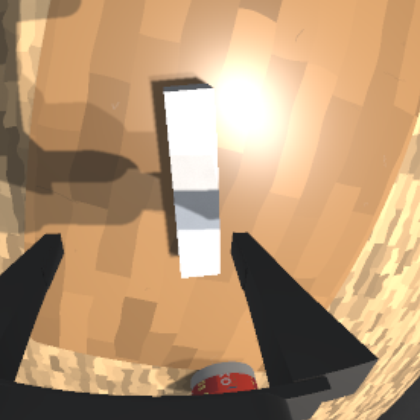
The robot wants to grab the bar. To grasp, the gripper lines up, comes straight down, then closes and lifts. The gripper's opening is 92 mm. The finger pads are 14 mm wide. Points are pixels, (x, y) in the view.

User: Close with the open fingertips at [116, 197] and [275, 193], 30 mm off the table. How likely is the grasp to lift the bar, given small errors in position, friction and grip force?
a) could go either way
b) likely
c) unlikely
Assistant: c
